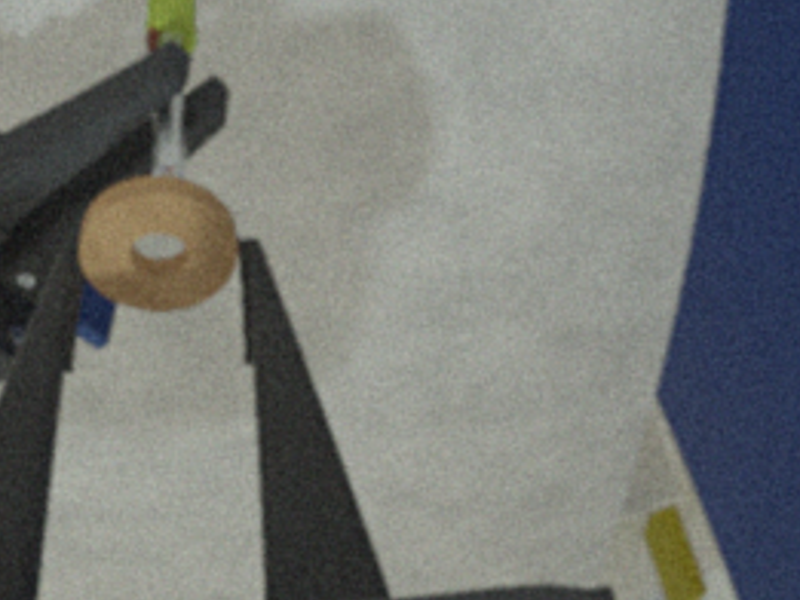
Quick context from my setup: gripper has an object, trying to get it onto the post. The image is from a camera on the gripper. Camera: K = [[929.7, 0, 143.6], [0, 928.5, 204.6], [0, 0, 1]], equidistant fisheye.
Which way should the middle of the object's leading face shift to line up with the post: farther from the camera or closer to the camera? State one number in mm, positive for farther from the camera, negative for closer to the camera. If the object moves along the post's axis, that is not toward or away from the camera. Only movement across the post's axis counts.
0.6
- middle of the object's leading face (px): (159, 236)
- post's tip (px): (168, 180)
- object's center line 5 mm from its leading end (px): (158, 255)
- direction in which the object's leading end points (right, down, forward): [0.03, -0.62, 0.78]
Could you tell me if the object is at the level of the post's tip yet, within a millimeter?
no
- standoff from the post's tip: 17.7 mm
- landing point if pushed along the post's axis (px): (161, 177)
